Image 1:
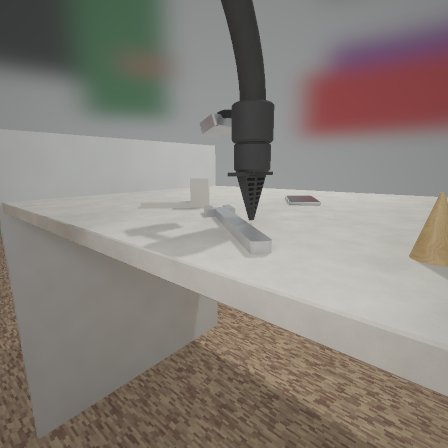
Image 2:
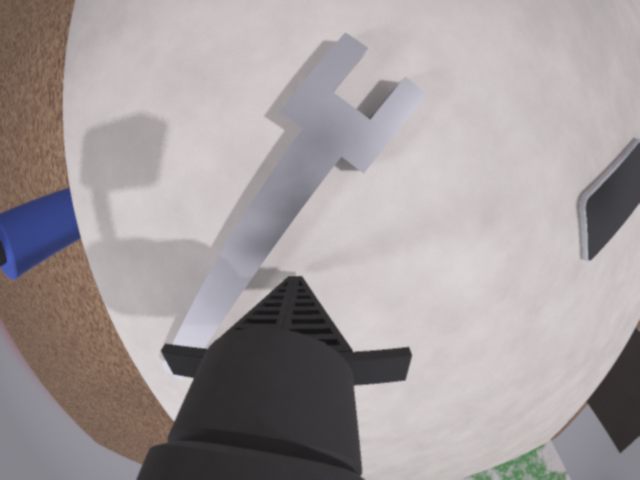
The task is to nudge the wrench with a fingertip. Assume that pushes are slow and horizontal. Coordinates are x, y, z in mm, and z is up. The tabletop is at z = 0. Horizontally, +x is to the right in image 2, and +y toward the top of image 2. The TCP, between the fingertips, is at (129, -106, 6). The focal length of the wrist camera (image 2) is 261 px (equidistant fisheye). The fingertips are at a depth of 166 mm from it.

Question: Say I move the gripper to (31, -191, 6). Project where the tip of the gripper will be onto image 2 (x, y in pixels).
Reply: (192, 356)

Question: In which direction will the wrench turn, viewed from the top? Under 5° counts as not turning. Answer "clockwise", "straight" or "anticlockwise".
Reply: straight

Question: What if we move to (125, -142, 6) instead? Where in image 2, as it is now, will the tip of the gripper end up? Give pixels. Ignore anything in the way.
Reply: (292, 321)

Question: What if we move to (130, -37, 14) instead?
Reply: (292, 169)

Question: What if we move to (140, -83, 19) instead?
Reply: (312, 255)

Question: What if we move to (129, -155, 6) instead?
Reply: (298, 335)
